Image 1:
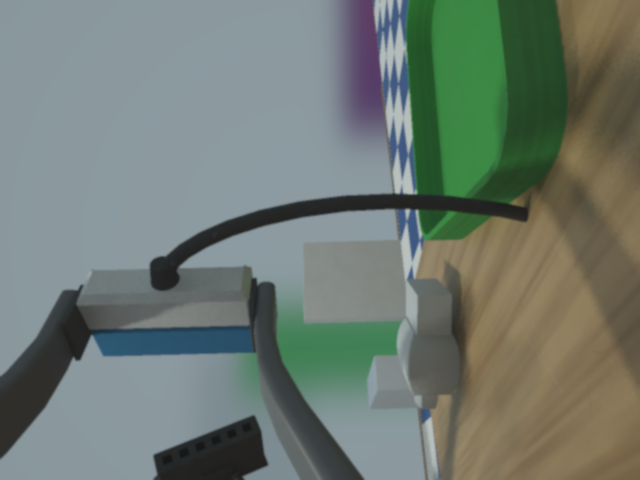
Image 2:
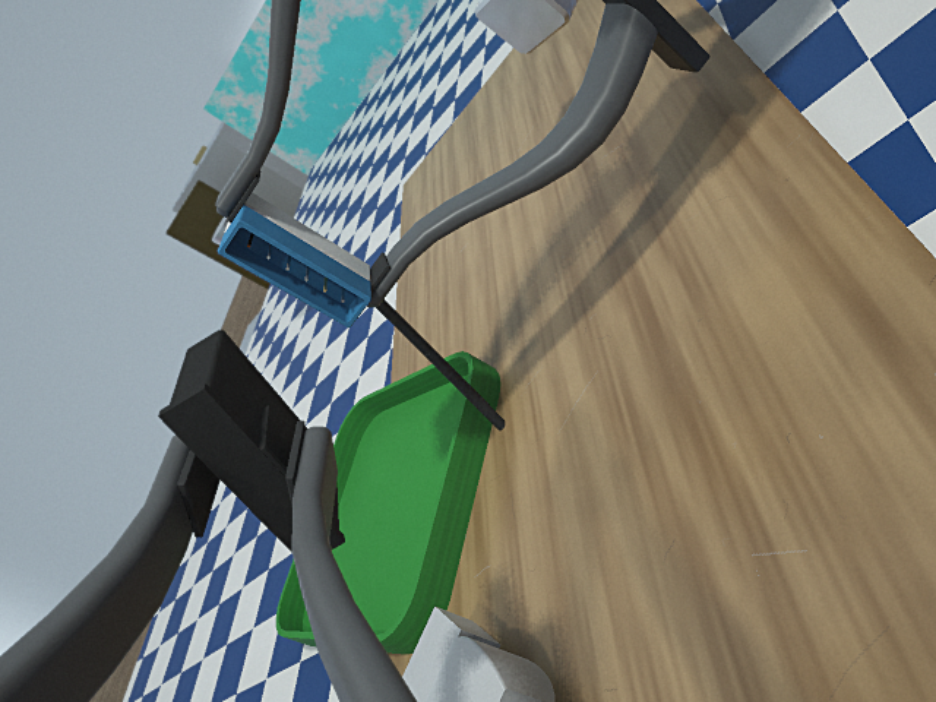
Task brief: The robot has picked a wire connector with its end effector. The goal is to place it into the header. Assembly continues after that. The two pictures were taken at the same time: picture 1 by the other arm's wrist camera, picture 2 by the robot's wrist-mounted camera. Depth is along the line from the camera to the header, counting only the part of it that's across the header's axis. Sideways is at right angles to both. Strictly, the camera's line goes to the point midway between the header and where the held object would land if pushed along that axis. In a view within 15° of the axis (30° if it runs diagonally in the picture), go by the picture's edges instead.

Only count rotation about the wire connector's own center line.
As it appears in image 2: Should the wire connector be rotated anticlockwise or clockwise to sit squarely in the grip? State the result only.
clockwise
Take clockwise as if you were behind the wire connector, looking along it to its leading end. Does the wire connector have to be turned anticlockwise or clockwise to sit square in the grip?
clockwise
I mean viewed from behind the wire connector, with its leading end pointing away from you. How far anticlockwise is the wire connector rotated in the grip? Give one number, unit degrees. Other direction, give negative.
27
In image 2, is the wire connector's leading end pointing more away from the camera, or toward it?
away
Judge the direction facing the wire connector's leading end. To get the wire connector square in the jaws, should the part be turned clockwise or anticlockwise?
anticlockwise
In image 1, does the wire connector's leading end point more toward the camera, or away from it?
toward
